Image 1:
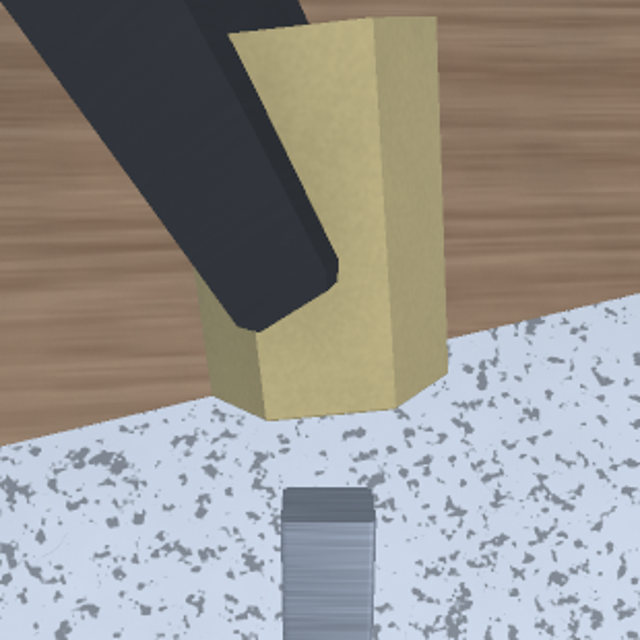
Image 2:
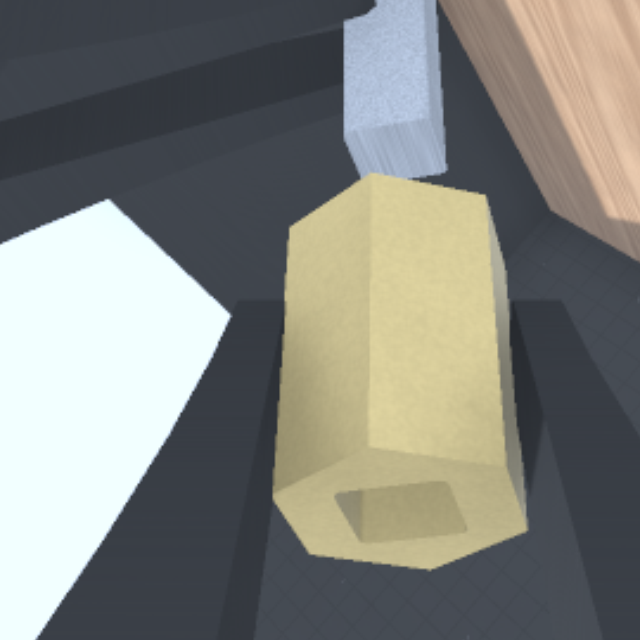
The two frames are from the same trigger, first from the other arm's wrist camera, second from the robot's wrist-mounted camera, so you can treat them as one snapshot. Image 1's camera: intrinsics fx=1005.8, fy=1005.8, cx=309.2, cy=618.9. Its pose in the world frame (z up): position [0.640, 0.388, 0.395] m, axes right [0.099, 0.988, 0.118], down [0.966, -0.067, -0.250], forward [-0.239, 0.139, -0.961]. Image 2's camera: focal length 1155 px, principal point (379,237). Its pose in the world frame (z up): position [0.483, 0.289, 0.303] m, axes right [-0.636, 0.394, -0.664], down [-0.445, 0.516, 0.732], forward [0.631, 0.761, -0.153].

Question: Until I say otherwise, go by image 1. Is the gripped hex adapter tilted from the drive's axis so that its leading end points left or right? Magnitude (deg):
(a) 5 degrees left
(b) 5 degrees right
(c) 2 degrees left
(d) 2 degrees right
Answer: b

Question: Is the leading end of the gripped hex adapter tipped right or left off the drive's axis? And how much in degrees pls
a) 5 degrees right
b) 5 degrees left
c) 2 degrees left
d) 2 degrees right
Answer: a

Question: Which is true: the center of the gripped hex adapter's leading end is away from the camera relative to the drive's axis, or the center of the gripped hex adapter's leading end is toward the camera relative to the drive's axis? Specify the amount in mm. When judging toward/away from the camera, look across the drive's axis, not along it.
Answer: 0.0 mm

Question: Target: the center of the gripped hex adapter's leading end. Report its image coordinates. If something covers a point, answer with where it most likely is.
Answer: (329,386)

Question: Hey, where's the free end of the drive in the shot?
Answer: (328,504)

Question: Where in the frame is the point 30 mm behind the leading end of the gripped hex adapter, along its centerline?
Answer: (306,129)

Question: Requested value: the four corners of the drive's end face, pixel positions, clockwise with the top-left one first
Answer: (283,487), (372,487), (376,522), (280,522)

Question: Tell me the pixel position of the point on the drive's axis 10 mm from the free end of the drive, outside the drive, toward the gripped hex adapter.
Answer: (328,433)

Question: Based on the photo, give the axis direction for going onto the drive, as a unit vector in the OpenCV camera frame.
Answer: [0.00, 0.88, 0.47]

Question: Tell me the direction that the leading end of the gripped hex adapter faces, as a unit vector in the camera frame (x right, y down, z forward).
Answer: [0.10, 0.88, 0.47]

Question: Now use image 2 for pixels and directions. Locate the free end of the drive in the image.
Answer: (396,153)

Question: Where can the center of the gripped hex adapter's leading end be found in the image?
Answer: (399,246)

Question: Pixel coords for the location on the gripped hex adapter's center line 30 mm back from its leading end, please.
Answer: (401,438)

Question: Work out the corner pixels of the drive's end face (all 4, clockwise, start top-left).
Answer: (341,133), (429,117), (447,172), (364,186)

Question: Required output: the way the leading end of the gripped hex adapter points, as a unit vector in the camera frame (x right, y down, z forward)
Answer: [0.00, -0.76, 0.65]

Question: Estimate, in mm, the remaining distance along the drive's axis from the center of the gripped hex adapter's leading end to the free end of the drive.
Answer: 16.3 mm

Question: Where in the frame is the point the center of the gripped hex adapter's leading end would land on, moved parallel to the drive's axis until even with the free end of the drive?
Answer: (396,153)

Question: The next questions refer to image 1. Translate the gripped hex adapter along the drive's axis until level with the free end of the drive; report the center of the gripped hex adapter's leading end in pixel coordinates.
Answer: (328,503)
